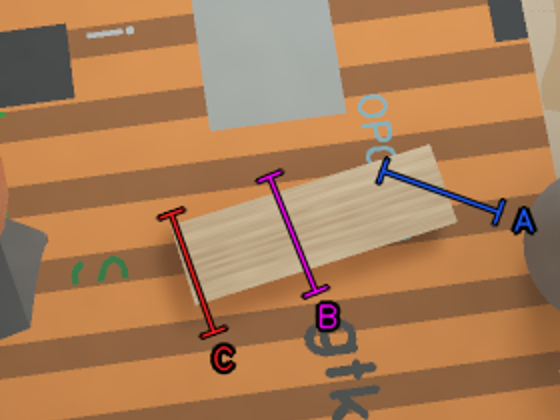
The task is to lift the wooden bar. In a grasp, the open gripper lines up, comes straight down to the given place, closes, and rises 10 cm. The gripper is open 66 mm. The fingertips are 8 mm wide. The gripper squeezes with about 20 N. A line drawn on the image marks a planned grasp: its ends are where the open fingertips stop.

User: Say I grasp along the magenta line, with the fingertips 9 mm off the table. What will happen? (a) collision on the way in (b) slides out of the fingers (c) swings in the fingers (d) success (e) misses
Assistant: d
